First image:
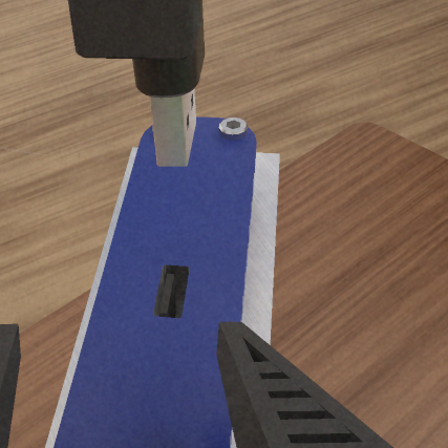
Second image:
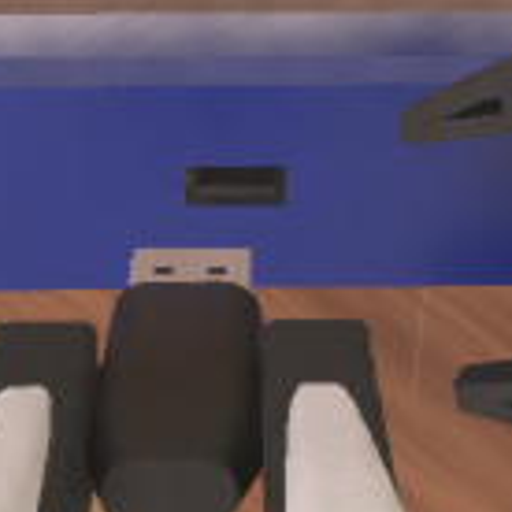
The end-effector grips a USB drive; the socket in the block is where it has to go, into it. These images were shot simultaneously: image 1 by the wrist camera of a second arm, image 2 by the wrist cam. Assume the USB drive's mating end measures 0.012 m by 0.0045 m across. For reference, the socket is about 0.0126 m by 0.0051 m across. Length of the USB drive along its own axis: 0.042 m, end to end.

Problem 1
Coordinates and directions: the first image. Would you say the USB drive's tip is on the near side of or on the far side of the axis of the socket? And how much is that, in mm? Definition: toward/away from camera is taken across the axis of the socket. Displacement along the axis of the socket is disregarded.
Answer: far side, 3.9 mm
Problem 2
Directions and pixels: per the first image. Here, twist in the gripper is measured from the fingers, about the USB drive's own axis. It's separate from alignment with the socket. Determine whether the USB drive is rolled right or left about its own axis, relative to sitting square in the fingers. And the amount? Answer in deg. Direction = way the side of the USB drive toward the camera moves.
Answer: 0°
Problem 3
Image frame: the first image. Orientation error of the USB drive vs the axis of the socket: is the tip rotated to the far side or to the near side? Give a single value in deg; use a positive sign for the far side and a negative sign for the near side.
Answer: -1
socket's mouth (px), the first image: (171, 290)
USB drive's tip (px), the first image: (177, 143)
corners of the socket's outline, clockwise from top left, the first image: (162, 264), (190, 266), (181, 318), (152, 316)
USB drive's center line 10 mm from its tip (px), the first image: (172, 84)
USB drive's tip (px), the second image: (193, 266)
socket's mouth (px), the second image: (234, 186)
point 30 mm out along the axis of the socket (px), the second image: (233, 281)
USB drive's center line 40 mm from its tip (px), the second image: (170, 479)
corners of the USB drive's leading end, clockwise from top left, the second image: (134, 247), (251, 246), (251, 286), (136, 286)
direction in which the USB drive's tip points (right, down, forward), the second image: [0.00, -0.33, 0.94]
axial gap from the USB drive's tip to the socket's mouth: 29.1 mm
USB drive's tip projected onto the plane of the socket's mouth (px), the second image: (200, 176)
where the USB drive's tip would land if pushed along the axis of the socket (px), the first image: (182, 274)
